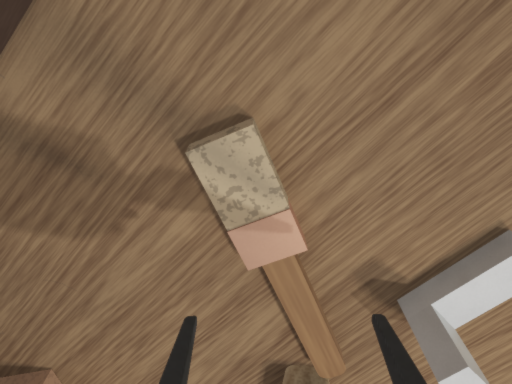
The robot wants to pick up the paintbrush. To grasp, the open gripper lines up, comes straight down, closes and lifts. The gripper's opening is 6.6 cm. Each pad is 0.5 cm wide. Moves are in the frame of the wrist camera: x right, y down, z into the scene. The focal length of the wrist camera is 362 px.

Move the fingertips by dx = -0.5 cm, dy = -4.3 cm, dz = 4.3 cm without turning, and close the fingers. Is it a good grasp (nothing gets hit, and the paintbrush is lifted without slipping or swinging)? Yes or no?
Yes
